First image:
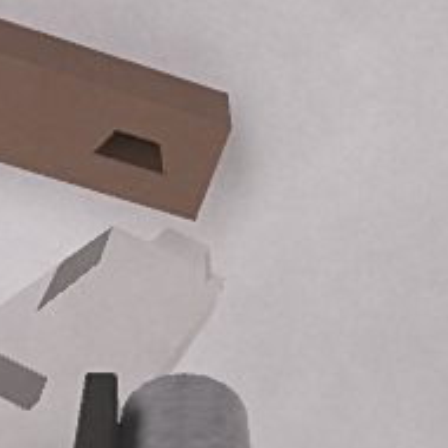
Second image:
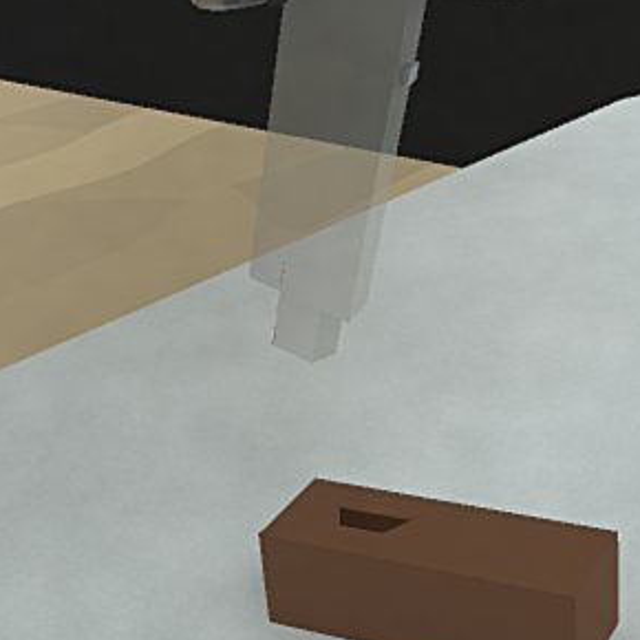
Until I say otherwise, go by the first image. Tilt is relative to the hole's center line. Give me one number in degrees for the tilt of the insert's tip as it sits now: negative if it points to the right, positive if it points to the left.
-16°

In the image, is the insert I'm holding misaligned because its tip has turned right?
Yes

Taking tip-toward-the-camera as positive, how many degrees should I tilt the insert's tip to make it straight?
13 degrees

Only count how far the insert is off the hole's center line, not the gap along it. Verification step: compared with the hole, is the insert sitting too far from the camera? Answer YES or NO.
YES

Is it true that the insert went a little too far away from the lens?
Yes

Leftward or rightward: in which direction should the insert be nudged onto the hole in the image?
Leftward

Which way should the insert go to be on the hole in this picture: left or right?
left
